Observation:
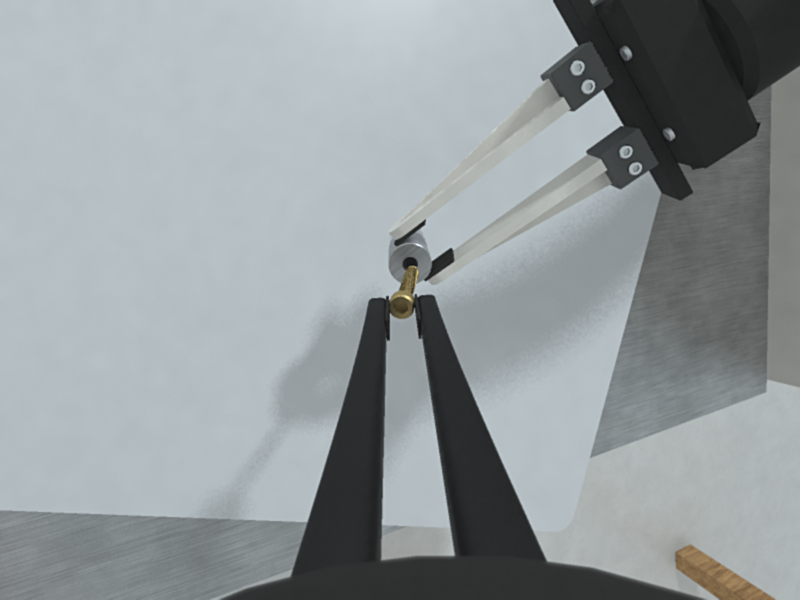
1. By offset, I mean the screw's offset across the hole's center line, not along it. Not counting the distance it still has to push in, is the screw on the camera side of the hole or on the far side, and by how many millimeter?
On the far side, 1.7 mm.
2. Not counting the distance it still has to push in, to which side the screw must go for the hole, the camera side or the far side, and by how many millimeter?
To the camera side, 1.7 mm.
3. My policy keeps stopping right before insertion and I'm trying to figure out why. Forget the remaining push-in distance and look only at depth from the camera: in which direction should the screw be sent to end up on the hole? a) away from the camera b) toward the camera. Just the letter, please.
b
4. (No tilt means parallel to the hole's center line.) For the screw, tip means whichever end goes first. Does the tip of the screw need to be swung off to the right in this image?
No.
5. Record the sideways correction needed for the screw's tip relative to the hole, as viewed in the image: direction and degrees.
Left, 7.7°
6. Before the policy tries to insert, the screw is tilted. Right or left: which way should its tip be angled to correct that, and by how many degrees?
Left, 7.7 degrees
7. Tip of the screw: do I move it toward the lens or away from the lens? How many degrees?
Toward the lens, 1.5°
